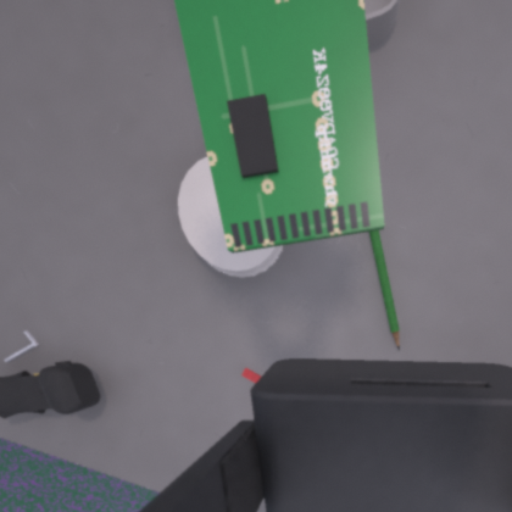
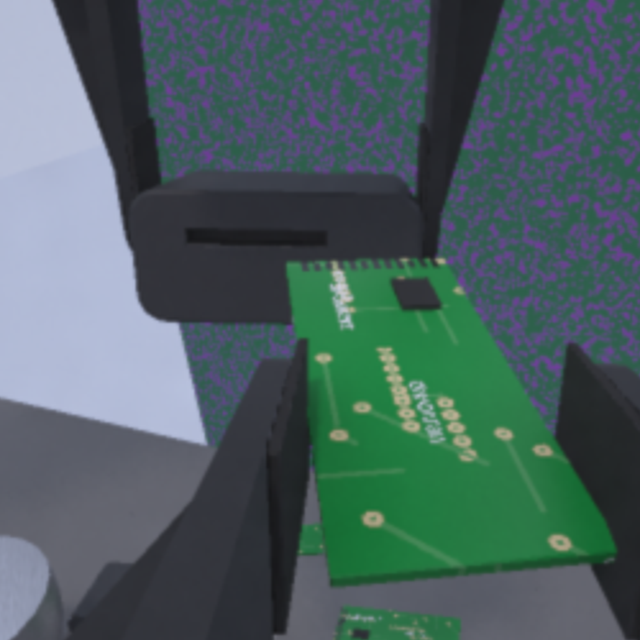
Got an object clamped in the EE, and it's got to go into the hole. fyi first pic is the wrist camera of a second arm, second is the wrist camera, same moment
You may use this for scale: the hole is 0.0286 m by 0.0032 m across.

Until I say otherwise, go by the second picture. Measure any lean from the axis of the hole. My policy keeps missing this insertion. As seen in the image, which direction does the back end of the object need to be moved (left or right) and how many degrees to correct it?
Left, 9 degrees

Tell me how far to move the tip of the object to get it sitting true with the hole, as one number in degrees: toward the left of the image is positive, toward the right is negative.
-9°

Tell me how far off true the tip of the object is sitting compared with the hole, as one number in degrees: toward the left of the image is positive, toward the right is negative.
9°

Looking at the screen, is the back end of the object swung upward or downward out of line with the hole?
downward

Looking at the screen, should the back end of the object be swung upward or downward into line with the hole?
upward

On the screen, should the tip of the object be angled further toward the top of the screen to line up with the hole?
No

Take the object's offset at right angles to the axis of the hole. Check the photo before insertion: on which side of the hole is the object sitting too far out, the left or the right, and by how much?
The right, 22.4 mm

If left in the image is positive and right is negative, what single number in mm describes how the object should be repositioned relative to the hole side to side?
+22.4 mm
